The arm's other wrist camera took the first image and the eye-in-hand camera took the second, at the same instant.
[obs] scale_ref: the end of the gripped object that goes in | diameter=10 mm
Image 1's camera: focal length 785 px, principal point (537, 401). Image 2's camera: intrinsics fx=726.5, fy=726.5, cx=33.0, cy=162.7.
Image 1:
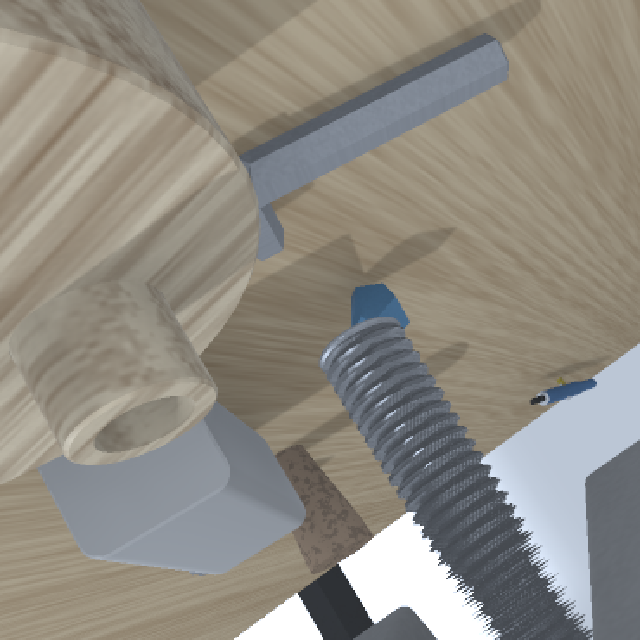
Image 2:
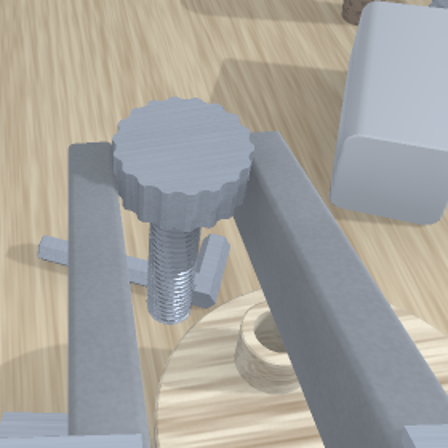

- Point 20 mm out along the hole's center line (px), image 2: (293, 277)
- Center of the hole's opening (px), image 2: (278, 331)
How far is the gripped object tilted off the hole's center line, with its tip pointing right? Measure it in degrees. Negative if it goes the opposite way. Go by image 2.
-1
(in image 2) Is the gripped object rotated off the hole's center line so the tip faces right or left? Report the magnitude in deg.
Left, 1°
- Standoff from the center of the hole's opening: 5.8 mm
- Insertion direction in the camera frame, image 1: [-0.55, -0.82, 0.18]
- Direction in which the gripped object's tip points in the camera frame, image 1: [-0.54, -0.82, 0.20]
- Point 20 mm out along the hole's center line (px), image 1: (235, 582)
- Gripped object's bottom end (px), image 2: (168, 306)
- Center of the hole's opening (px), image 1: (146, 424)
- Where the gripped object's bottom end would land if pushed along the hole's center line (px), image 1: (331, 299)
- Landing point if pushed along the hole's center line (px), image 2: (167, 320)
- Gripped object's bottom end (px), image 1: (358, 342)
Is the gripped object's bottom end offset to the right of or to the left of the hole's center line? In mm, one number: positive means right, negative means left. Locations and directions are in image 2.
-24.1
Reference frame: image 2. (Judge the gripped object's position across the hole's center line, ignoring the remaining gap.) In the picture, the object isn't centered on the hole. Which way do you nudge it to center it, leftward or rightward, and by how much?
Rightward, 24.1 mm
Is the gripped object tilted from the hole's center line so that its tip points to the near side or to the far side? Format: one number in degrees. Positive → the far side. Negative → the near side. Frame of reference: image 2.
+1
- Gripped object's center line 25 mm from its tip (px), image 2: (174, 237)
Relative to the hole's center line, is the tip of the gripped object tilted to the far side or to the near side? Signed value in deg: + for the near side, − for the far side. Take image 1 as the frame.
-1
